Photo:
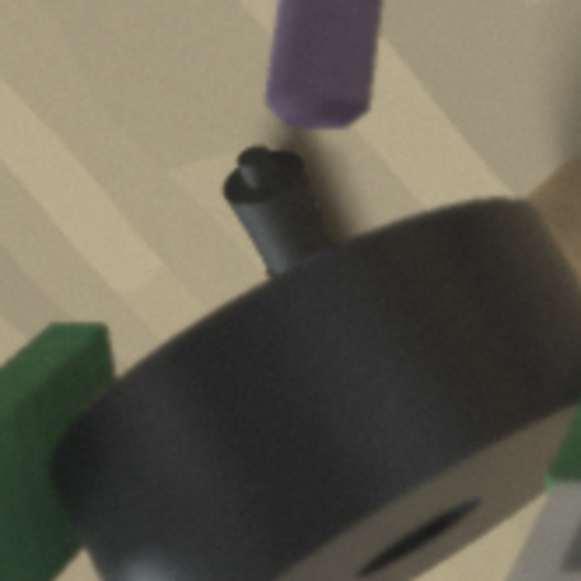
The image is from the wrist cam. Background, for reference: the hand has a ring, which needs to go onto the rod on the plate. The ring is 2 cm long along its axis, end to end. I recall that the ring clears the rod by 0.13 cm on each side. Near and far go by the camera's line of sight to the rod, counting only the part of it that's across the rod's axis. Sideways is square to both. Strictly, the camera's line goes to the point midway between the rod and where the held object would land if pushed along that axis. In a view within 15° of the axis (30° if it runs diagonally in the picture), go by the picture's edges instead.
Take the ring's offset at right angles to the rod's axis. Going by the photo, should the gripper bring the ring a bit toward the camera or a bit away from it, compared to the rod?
A bit toward the camera, 5.0 mm.

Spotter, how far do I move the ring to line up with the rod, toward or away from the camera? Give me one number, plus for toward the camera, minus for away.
+5.0 mm

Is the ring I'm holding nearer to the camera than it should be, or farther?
It's farther than it should be.

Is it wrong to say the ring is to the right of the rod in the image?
No

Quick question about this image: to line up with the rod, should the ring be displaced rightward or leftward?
It should be displaced leftward.

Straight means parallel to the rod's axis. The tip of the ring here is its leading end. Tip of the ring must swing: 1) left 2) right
2
